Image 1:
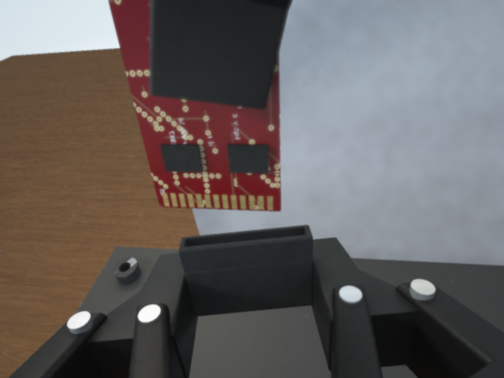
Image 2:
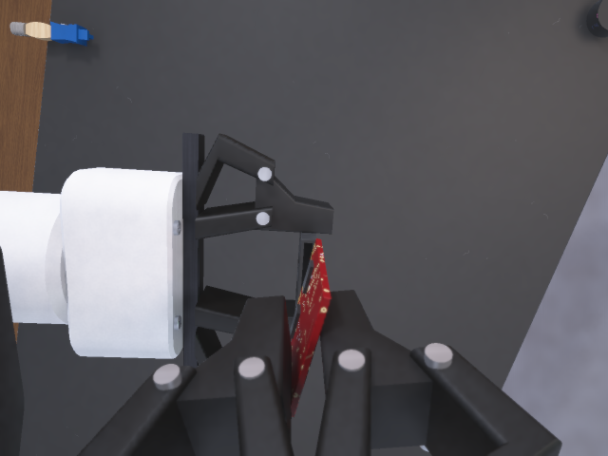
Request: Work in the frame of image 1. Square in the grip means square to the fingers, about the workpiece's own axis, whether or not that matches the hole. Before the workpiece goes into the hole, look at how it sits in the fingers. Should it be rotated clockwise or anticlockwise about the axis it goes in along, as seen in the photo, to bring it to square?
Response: It should be rotated anticlockwise.
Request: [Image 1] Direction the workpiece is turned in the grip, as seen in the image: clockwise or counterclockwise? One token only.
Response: clockwise
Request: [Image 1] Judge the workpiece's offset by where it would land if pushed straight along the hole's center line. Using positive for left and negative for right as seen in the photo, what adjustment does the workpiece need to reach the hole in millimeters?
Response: -5 mm
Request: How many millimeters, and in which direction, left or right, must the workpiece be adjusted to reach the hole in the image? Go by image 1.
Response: 5 mm, right
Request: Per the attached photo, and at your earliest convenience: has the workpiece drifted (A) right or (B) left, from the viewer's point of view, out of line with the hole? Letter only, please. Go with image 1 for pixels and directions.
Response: B
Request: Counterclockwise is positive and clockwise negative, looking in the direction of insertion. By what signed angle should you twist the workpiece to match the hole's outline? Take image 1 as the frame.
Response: +11°
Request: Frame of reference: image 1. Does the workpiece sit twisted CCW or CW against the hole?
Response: It sits twisted 11° CW.
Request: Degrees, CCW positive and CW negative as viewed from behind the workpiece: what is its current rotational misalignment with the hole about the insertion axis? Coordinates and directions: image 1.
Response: -11°
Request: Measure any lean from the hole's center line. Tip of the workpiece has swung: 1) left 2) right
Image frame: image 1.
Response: 1
